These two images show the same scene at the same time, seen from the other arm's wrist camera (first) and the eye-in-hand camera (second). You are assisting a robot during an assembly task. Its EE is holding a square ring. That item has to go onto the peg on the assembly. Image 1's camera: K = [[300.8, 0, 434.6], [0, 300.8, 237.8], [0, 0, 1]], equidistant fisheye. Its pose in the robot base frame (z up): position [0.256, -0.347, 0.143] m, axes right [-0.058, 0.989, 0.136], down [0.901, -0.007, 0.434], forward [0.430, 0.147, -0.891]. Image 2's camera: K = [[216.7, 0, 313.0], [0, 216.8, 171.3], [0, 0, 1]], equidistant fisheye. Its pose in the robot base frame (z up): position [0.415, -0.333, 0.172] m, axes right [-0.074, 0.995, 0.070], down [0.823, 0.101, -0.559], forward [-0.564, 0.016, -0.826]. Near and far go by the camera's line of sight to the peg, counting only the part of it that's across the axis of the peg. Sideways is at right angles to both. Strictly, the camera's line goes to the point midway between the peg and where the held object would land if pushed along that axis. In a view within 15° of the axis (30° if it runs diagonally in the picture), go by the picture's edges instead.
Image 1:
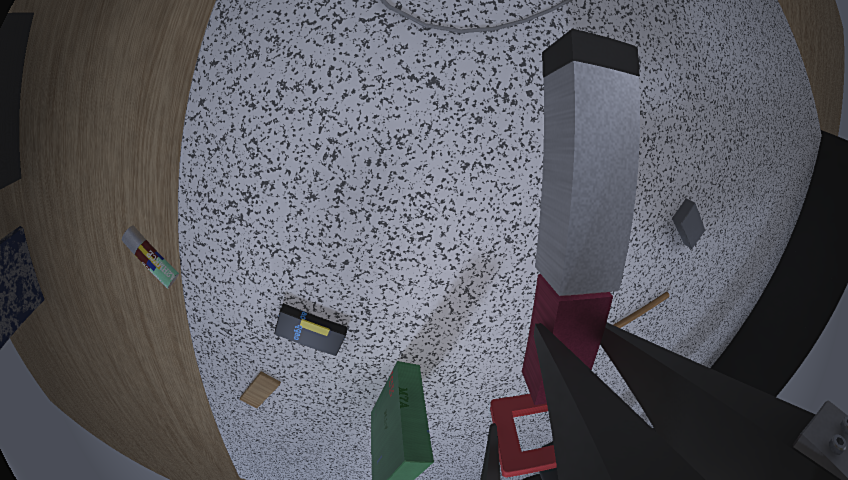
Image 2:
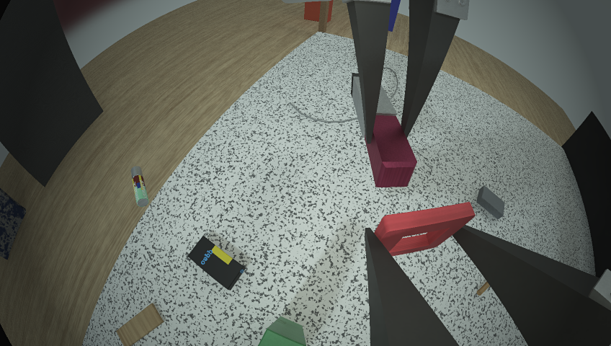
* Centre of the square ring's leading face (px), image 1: [540, 426]
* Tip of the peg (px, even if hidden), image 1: [549, 387]
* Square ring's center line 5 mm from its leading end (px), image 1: [538, 431]
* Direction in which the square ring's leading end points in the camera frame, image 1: [-0.08, -0.91, -0.40]
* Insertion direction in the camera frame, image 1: [0.00, -0.96, -0.29]
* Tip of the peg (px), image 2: [396, 177]
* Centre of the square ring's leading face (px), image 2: [414, 228]
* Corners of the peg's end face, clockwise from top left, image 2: [385, 167], [414, 167], [406, 186], [380, 187]
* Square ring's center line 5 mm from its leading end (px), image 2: [417, 238]
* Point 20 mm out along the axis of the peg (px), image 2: [405, 208]
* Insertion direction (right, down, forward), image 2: [0.03, -0.72, 0.69]
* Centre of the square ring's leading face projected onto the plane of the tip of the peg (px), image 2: [401, 181]
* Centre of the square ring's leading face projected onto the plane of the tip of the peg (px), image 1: [555, 382]
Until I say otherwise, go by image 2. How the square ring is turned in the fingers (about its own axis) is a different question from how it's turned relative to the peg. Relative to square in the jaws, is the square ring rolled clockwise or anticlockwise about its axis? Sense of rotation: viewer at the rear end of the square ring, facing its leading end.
Anticlockwise
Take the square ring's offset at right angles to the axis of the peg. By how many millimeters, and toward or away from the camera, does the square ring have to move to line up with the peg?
4.0 mm toward the camera.
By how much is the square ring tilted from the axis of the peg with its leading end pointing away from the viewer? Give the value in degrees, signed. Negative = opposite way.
-8
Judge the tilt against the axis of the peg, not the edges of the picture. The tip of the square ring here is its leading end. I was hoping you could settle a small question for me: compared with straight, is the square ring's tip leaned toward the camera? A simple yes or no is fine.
Yes
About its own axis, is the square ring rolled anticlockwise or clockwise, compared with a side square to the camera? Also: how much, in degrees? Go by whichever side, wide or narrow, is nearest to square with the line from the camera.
Clockwise, 26°
